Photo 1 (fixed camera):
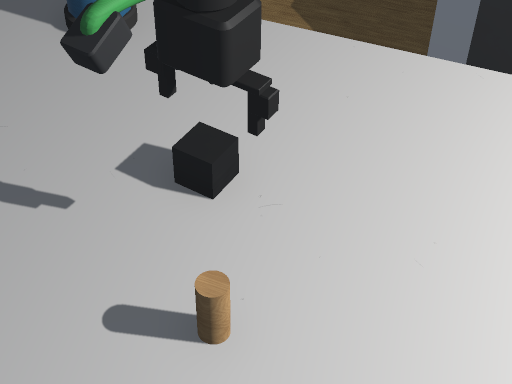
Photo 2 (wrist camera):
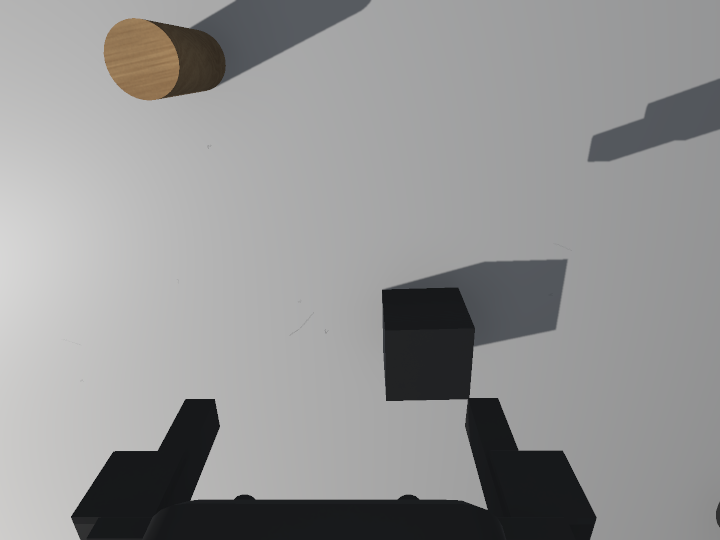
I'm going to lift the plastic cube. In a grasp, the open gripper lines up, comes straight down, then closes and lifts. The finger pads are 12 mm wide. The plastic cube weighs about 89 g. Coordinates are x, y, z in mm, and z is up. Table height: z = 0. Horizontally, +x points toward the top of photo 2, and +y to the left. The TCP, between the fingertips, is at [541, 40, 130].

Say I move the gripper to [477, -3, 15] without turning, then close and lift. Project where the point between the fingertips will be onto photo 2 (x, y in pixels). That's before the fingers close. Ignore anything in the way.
[422, 362]

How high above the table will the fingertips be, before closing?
15 mm

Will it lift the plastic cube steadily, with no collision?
Yes

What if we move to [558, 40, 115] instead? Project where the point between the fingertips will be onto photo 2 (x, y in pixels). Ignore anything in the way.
[340, 342]

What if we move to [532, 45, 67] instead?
[335, 330]
